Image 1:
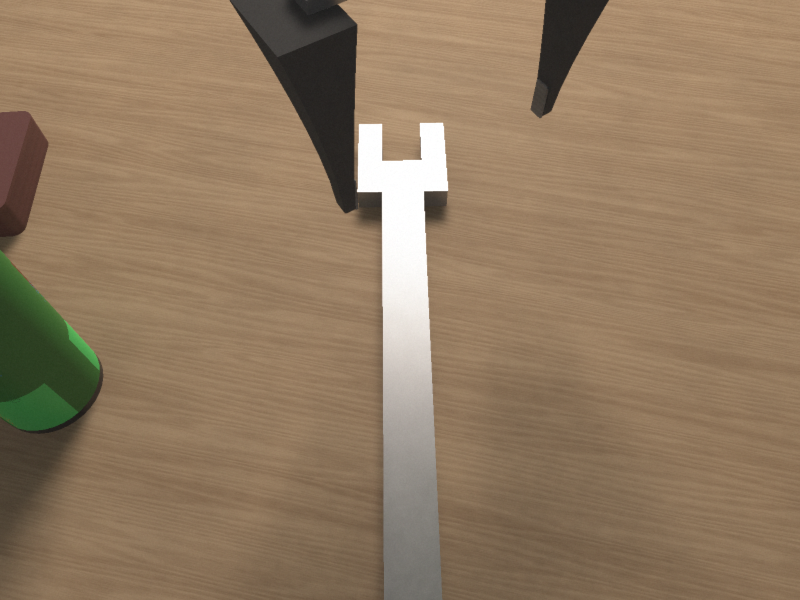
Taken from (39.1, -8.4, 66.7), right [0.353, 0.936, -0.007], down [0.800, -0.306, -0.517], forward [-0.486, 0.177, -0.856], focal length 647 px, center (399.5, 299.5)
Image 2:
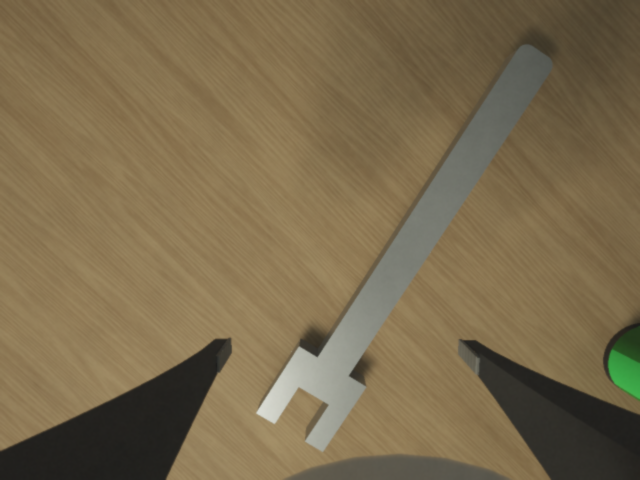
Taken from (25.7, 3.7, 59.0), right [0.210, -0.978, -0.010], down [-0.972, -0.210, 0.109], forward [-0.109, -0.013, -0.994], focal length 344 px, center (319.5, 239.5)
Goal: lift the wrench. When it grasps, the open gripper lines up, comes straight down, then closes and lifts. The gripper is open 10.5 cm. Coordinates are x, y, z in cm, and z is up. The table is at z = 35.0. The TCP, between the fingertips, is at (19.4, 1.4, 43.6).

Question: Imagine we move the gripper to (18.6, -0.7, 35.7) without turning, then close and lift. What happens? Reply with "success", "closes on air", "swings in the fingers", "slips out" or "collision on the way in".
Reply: swings in the fingers
